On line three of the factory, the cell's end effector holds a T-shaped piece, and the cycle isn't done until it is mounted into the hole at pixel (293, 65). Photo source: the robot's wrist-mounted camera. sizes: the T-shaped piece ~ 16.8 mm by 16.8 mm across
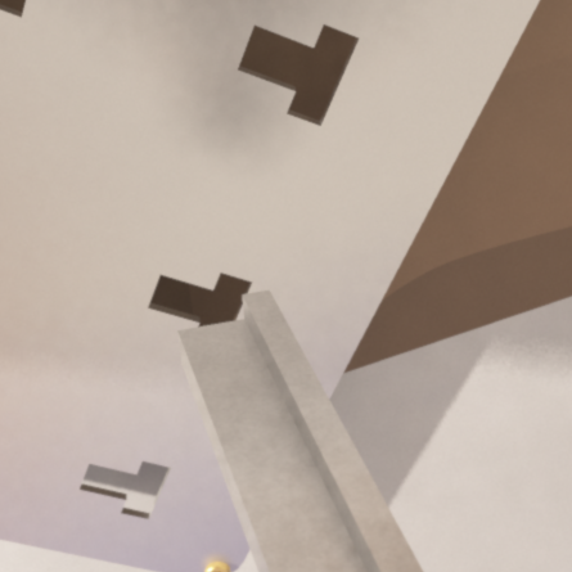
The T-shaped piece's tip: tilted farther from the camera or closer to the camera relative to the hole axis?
farther
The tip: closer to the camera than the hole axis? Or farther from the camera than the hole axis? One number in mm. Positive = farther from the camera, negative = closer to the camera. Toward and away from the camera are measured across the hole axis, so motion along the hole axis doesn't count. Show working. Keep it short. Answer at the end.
Tip at (226, 339), hole at (293, 65)
Gap along the axis ≈ 44.1 mm
Pushed straight in, it lands at (225, 211)
Its miss has a component of 143.6 px farther from the camera
Scale that way ≈ 4.64 px/mm
Offset = 143.6 / 4.64 = 30.9 mm
So: 30.9
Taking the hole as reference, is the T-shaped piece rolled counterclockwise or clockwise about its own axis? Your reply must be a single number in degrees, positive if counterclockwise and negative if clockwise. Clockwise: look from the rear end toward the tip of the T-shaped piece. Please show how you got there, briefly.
Across its tip, its midline runs from (179, 347) to (272, 331)
Matched to the hole, that would run from (181, 330) to (269, 347)
So it's rolled about 23° counterclockwise
So: 23
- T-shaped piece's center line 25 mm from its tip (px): (260, 415)
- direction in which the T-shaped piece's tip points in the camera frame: [-0.32, -0.54, 0.78]
